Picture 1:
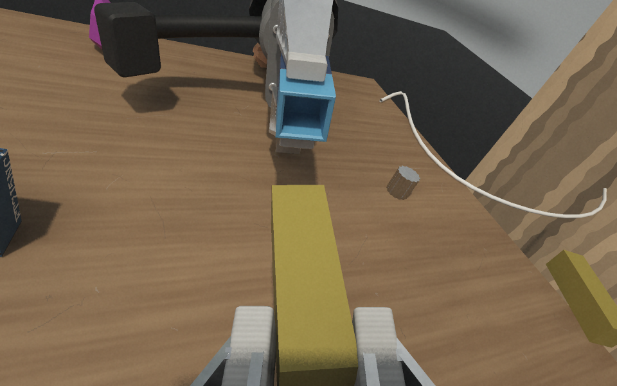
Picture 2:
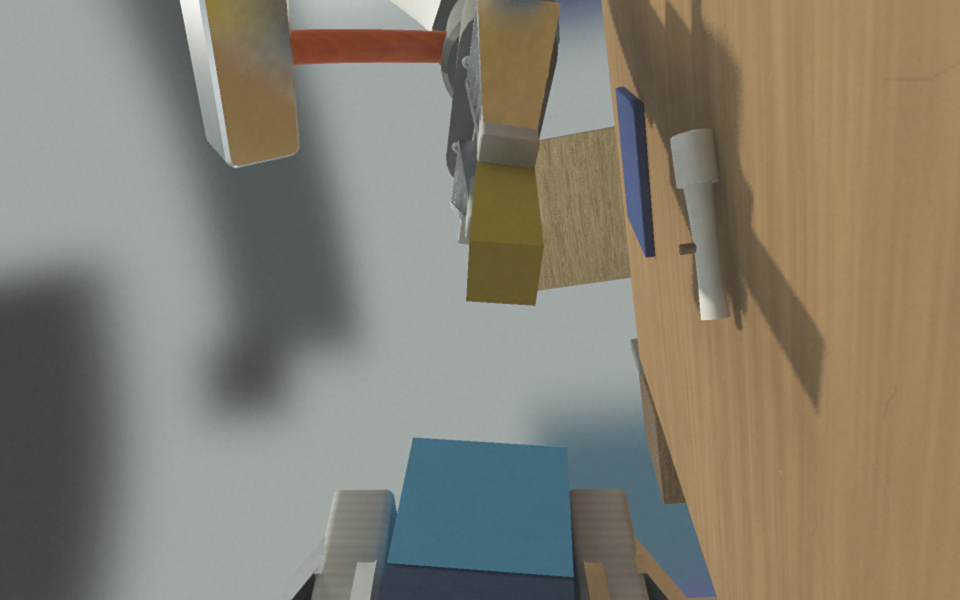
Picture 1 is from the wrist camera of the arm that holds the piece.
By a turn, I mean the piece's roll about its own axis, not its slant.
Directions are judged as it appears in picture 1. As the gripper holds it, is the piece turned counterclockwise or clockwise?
Clockwise
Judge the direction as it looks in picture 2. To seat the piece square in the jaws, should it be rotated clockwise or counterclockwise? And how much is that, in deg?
Clockwise, 4.9°
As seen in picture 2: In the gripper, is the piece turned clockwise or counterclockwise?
Counterclockwise
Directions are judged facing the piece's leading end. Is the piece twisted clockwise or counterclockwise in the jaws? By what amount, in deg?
Counterclockwise, 4.9°
